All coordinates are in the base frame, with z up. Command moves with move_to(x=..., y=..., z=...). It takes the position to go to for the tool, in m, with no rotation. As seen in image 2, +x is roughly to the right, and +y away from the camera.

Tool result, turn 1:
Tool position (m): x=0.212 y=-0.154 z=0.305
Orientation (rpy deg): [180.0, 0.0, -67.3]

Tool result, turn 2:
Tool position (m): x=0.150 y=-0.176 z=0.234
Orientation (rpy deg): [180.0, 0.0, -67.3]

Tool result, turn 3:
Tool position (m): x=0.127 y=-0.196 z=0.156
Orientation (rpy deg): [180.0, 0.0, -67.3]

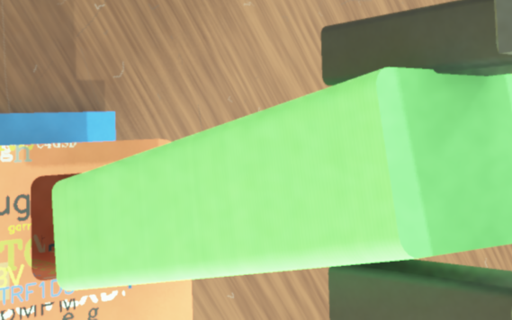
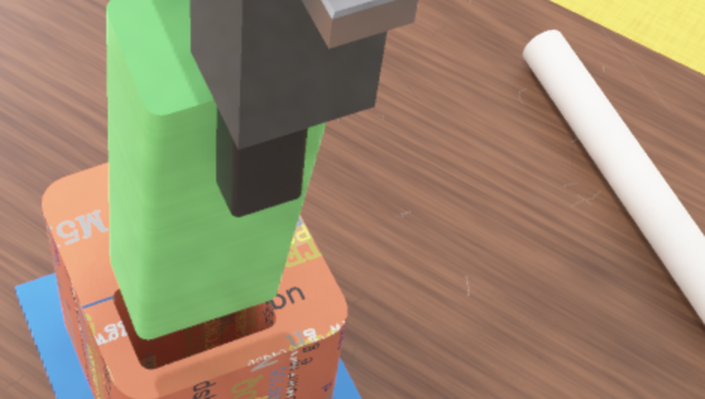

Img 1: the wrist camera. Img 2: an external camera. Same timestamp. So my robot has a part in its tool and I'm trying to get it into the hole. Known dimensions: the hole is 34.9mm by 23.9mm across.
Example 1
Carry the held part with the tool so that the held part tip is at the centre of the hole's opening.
move_to(x=0.127, y=-0.197, z=0.142)
